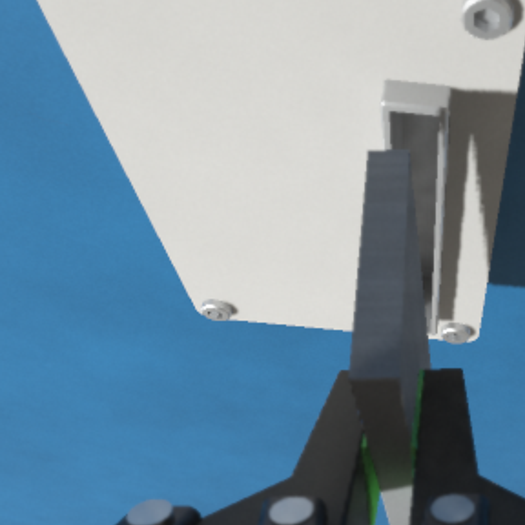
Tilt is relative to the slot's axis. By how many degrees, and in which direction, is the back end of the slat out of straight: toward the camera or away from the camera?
6°, toward the camera
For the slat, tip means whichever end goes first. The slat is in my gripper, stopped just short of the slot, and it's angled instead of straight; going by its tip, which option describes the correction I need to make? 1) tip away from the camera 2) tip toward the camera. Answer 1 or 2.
2
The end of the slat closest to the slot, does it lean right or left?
It leans left.
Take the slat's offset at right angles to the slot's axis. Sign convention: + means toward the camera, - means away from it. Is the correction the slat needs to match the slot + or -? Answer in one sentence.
The correction is -.
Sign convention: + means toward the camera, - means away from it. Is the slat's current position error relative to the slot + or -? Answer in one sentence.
The error is +.
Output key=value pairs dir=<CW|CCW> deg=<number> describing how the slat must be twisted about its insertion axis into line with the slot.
dir=CW deg=4
